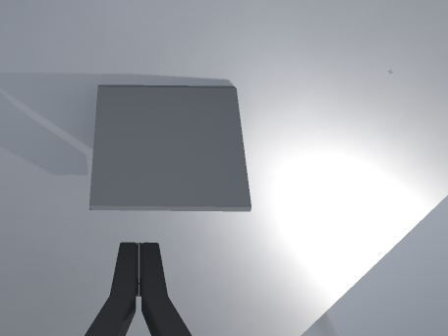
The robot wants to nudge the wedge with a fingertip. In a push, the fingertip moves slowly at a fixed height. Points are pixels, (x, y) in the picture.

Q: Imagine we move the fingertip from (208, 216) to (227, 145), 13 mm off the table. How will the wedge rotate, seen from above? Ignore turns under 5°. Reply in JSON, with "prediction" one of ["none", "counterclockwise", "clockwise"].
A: {"prediction": "counterclockwise"}
